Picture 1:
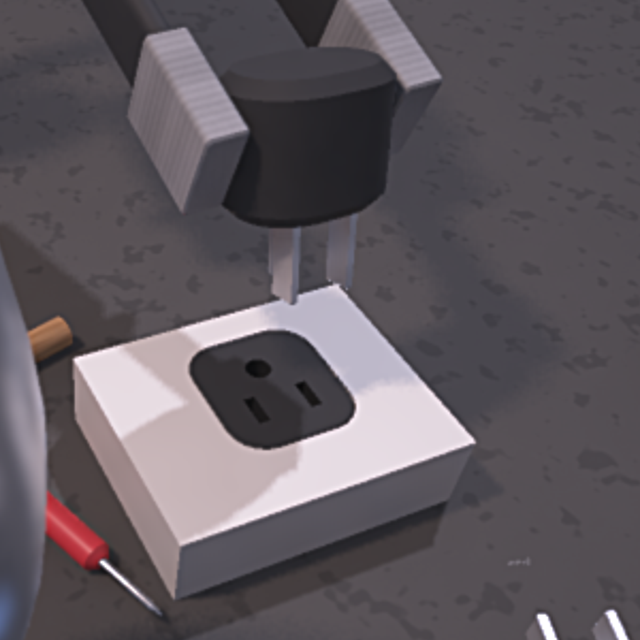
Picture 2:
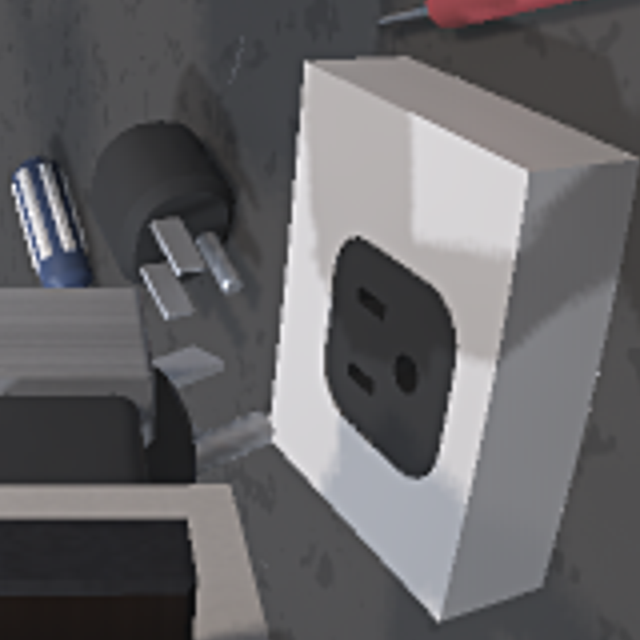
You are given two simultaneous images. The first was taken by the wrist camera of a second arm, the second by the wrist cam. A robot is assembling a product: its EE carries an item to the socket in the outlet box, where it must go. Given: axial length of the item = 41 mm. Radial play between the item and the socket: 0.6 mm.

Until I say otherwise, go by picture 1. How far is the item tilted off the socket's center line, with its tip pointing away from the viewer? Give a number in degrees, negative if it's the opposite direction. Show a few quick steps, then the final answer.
If it were straight, the item would be seen about 52° from end-on
It's seen about 66° from end-on
Its rear end leans 66 - 52 = 14° away from the viewer, so its tip points toward the viewer
Answer: -14

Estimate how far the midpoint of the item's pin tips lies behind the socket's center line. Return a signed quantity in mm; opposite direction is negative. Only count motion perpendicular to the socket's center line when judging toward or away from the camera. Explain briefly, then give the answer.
Picture 1: tip at x=296, y=282, socket at x=271, y=386
Picture 2: tip at x=234, y=410, socket at x=384, y=356
Let g be the gap along the axis, d the offset away from picture 1's camera, and s the offset to the right in picture 1
s ≈ 0.9 mm
In picture 1 it looks 20.9 mm out along the axis: 0.72 g + 0.7 d = 20.9
In picture 2 it looks 21.5 mm out along the axis: 0.85 g - 0.19 d + 0.5 s = 21.5
Solving: g = 25.6 mm, d = 3.6 mm
Answer: +3.6

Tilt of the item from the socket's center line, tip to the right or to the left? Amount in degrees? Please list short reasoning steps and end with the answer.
Tip at x=296, y=282
30 mm back along its center line: x=302, y=126
If it were straight, that would be at x=325, y=145
The difference has a component of 25.9 px to the left
At about 5.7 px/mm, that's 25.9 / 5.7 = 4.5 mm
Its rear end leans asin(4.5 / 30) = 9° that way, so its tip points to the right
Answer: 9 degrees right

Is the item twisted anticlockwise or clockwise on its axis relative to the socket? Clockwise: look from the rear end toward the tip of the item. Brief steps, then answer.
Across its tip, its midline runs from x=266, y=291 to x=325, y=274
Matched to the socket, that would run from x=265, y=290 to x=327, y=275
So it's rolled about 4° anticlockwise
Answer: Anticlockwise

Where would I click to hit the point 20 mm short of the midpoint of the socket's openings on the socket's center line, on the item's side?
x=285, y=315

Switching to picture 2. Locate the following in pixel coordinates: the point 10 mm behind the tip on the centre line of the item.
x=178, y=434

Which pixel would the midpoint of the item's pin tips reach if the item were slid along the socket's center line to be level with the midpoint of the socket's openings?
x=390, y=381

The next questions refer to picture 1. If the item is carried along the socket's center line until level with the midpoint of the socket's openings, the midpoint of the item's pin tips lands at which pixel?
x=277, y=375

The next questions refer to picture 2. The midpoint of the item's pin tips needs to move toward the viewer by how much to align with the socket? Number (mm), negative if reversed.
-0.4
